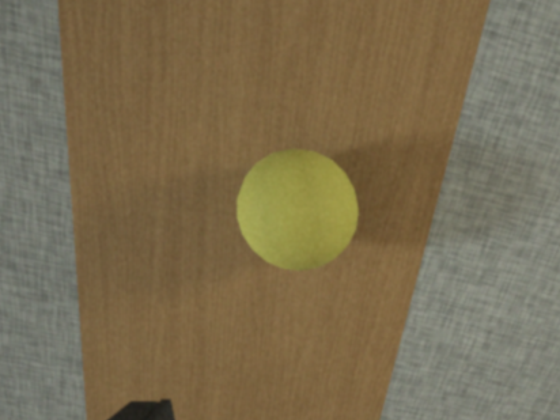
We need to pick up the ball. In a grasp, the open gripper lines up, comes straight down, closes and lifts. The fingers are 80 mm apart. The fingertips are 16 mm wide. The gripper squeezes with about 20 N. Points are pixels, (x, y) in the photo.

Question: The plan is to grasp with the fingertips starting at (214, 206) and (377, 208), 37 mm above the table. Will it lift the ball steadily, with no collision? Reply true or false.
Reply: true
